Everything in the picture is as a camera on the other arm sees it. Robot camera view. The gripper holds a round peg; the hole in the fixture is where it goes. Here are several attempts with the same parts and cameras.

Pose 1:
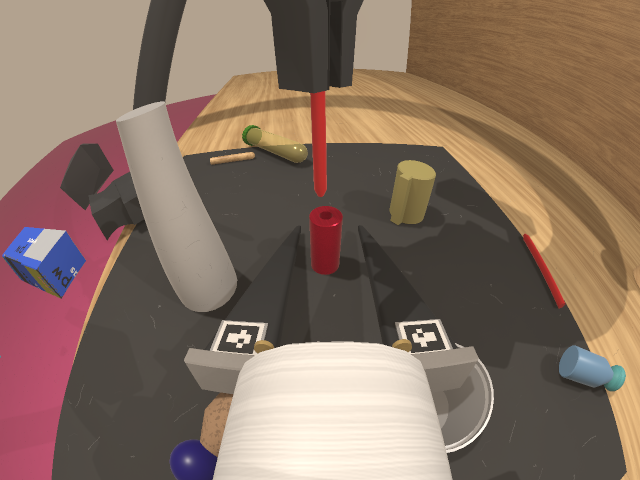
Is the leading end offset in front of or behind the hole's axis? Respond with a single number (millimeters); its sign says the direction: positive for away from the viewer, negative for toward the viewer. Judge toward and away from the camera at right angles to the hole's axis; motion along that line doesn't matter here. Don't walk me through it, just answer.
+2.5
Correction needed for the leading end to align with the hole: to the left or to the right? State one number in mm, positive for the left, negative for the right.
-2.6
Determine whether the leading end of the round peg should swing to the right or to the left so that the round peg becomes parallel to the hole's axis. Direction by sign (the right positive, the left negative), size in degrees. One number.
-1
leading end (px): (320, 195)
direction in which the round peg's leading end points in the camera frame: [0.03, 0.78, 0.63]

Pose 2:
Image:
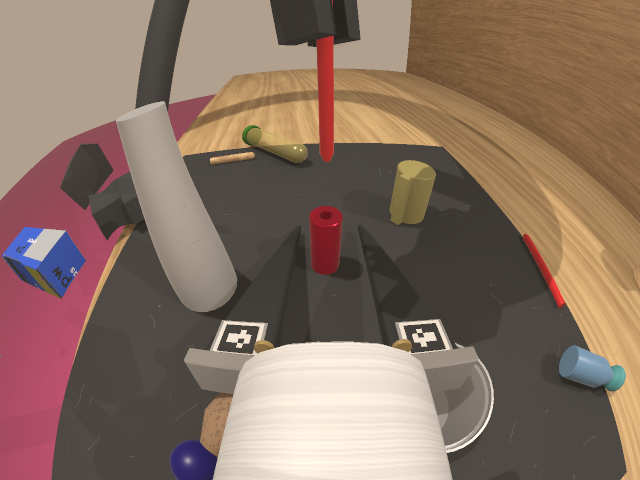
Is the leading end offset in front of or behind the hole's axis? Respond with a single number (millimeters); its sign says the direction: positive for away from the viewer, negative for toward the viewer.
+2.2
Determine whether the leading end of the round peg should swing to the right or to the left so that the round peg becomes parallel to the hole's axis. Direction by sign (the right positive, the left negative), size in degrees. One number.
-1
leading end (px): (326, 160)
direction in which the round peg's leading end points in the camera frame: [0.02, 0.71, 0.71]

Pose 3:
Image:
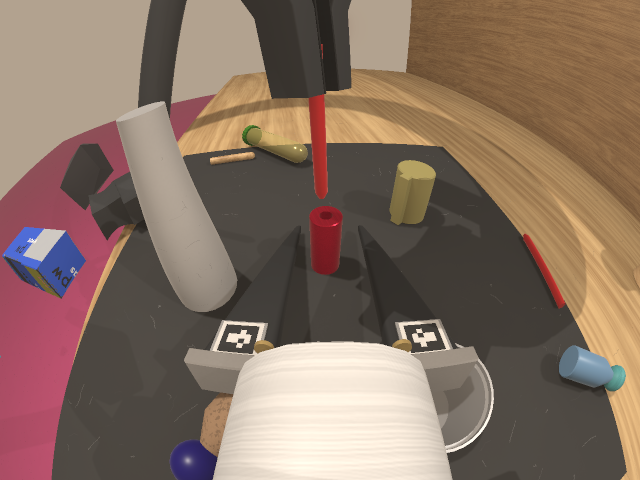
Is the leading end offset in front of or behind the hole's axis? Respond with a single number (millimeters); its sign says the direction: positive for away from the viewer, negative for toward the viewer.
+1.8
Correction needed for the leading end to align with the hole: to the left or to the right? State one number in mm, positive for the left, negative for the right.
-2.1
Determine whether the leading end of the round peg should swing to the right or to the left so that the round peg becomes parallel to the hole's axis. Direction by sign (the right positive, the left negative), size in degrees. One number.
-2
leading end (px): (321, 197)
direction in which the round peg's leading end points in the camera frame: [0.04, 0.66, 0.75]

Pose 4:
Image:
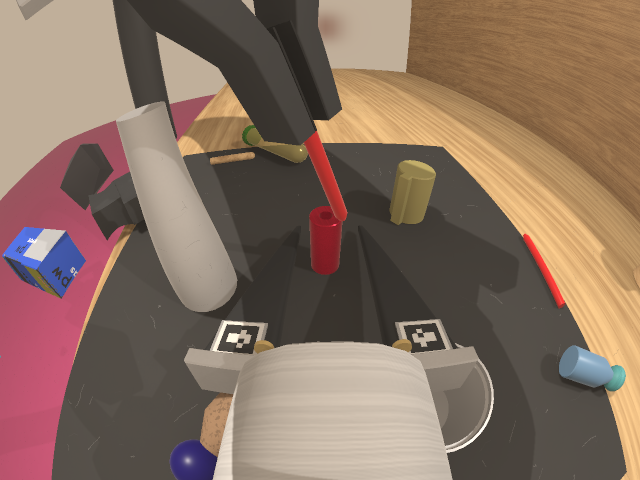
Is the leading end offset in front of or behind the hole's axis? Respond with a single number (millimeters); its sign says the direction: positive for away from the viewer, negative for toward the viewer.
-5.6
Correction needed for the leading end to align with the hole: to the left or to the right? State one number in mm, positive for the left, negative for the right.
+7.9
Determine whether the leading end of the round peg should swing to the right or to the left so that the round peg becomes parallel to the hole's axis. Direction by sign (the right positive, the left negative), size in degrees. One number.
-18
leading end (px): (342, 218)
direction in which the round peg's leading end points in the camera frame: [0.31, 0.59, 0.74]

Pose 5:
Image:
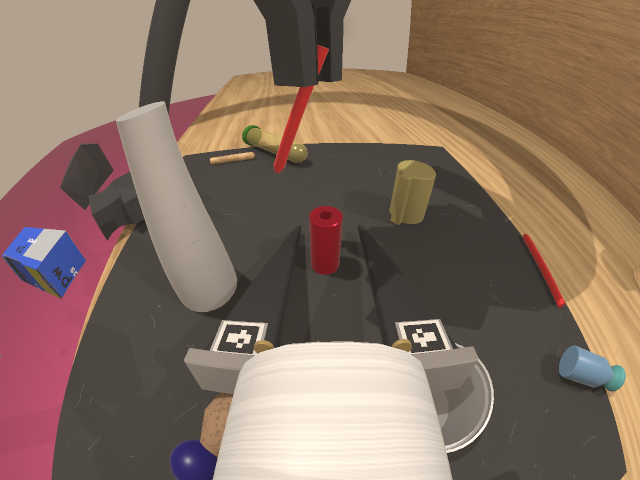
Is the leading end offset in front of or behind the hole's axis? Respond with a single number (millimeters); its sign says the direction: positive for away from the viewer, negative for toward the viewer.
+24.9
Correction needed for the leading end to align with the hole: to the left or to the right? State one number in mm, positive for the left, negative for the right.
-22.9
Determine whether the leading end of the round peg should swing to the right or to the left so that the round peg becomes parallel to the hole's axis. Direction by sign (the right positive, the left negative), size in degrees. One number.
+20
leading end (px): (277, 171)
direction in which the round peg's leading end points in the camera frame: [-0.35, 0.65, 0.68]

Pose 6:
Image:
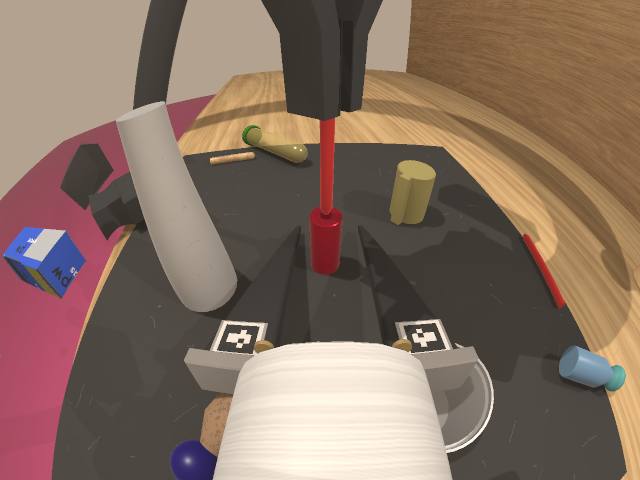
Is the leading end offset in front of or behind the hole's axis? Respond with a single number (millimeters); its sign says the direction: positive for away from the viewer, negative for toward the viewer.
0.0
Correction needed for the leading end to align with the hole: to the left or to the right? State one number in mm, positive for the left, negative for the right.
0.0
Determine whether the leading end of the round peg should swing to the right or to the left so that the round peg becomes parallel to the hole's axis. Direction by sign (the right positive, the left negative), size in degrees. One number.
0
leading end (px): (326, 213)
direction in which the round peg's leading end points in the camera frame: [0.00, 0.72, 0.69]

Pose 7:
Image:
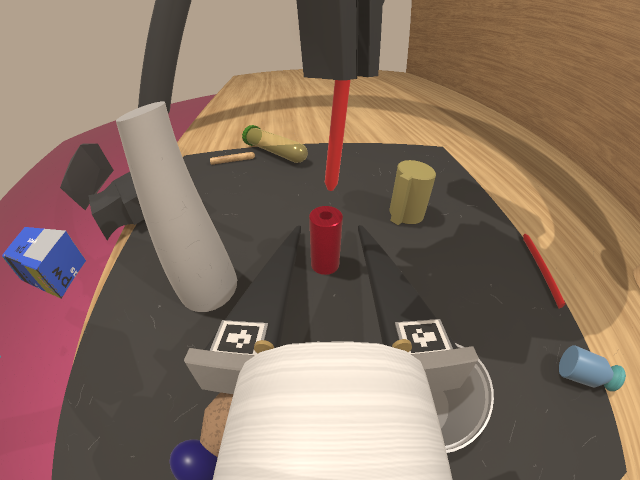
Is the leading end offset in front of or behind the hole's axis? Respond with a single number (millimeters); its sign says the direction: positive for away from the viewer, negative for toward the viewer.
+0.3
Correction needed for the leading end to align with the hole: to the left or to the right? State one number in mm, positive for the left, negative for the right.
+1.8
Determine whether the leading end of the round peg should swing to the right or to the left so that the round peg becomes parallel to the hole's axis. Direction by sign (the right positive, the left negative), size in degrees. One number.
+4
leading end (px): (330, 189)
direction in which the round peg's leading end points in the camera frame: [-0.08, 0.78, 0.62]

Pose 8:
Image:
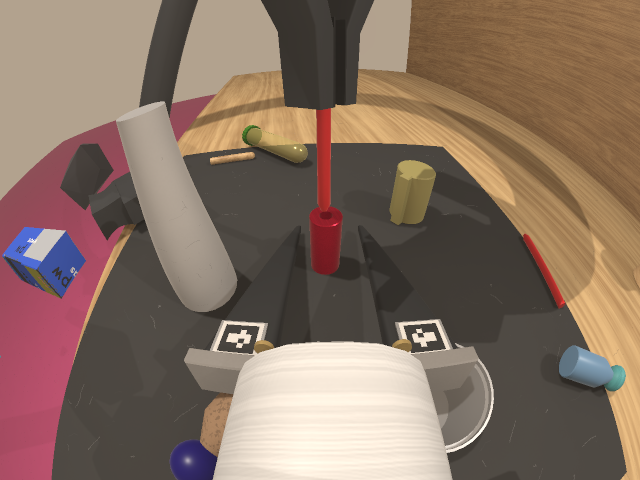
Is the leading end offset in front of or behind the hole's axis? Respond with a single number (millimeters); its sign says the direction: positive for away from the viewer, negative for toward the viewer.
+0.7
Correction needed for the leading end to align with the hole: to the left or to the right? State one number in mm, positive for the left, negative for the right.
-1.0
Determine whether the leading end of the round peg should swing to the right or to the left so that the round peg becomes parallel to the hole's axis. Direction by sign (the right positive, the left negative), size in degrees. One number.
-1
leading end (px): (324, 210)
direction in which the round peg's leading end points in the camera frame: [0.01, 0.79, 0.61]
